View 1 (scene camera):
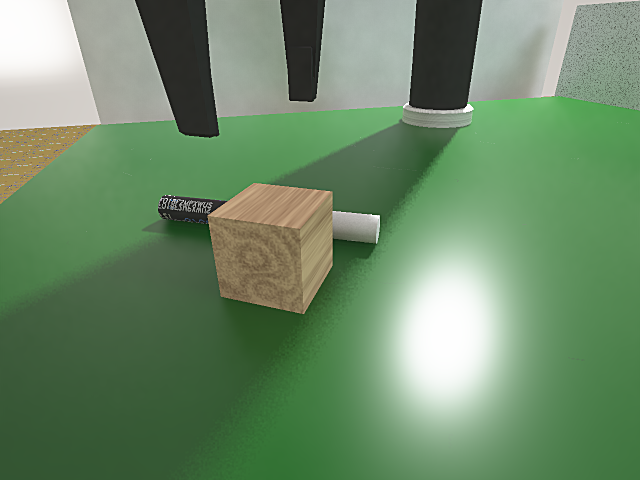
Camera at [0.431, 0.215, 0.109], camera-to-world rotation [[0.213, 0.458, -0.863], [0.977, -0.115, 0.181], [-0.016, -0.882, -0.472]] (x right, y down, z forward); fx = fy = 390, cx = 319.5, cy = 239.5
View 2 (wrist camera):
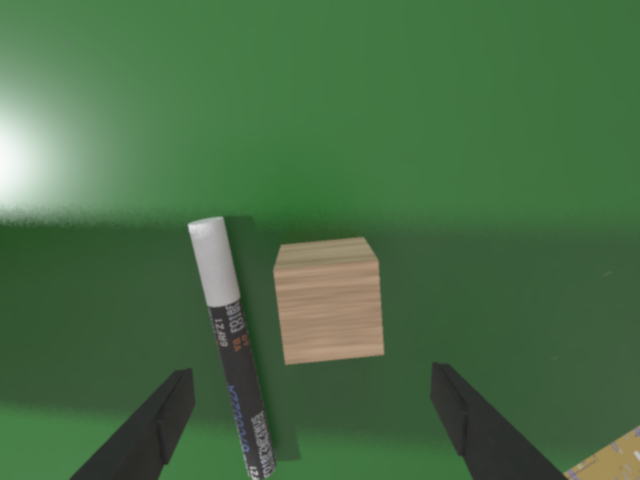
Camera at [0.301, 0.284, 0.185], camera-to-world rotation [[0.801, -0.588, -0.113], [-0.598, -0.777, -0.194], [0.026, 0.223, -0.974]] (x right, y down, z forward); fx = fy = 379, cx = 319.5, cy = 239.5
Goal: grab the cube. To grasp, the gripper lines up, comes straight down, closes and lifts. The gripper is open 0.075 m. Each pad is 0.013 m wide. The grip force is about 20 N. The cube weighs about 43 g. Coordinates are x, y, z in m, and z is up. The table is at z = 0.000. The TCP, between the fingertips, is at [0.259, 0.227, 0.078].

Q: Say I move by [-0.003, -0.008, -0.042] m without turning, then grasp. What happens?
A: It's held firmly, and lifts cleanly.
